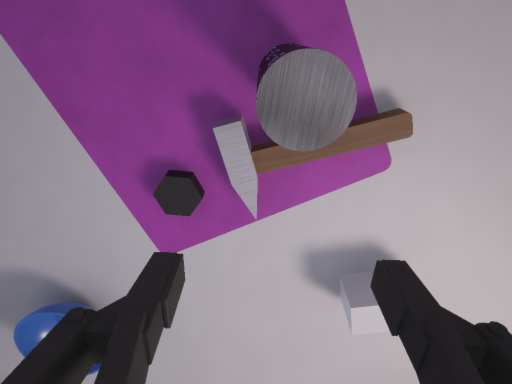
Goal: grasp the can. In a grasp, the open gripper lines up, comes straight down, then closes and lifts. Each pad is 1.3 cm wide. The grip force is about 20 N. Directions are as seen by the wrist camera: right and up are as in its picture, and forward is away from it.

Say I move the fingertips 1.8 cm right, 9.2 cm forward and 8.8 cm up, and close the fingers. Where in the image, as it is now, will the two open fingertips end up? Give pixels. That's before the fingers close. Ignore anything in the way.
[242, 103] and [349, 107]

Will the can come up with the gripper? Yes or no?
Yes

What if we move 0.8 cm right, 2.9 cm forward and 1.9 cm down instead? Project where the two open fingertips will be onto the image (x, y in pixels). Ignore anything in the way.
[215, 292] and [366, 297]

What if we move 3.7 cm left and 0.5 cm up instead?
[87, 252] and [276, 258]

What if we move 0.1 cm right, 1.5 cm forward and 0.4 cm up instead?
[196, 249] and [363, 255]

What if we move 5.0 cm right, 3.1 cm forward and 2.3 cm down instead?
[303, 298] and [452, 303]

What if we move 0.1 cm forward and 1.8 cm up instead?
[185, 220] and [371, 226]

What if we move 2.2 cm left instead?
[127, 266] and [316, 273]

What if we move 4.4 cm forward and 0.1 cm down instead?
[203, 247] and [341, 252]

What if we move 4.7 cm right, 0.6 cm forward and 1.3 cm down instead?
[304, 296] and [483, 302]
